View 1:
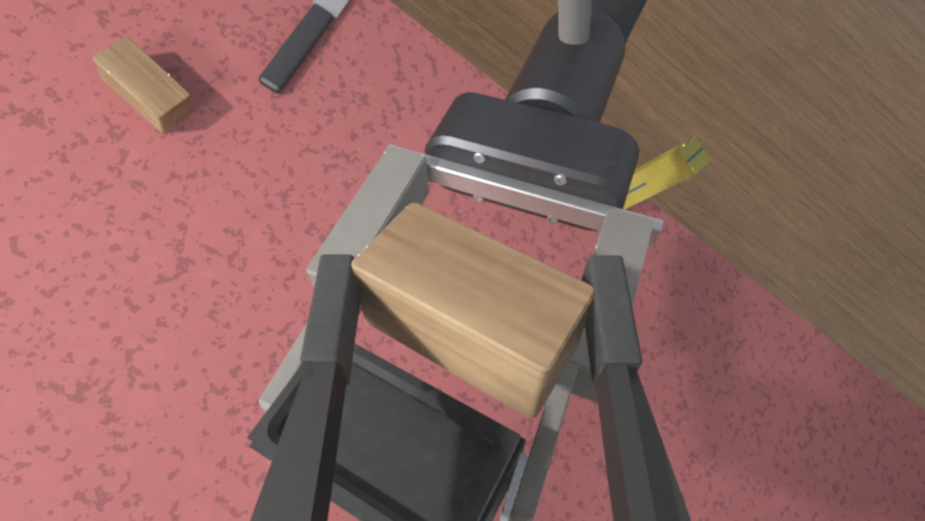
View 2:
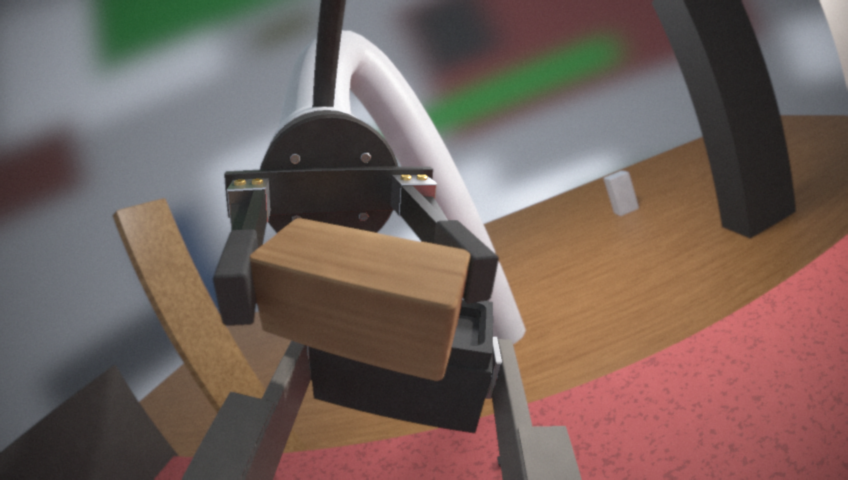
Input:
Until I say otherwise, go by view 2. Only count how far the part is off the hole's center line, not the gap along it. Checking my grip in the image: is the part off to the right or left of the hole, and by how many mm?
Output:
Left, 16.0 mm
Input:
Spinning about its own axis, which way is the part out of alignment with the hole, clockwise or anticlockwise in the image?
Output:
It's out clockwise.
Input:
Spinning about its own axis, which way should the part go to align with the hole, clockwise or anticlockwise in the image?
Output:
It should go anticlockwise.
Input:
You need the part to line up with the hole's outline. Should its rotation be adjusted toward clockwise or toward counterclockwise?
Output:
It should be adjusted toward counterclockwise.
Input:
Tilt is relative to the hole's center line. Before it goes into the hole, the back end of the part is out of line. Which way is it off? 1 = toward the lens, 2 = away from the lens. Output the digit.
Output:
1
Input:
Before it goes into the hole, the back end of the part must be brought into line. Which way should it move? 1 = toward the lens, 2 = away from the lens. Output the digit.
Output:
2
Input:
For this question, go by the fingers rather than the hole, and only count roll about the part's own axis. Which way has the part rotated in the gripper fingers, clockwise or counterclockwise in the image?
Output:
Clockwise
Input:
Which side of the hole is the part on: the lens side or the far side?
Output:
the lens side
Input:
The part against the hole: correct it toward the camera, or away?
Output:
away
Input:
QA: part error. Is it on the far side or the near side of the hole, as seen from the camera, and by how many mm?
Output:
Near side, 30.9 mm
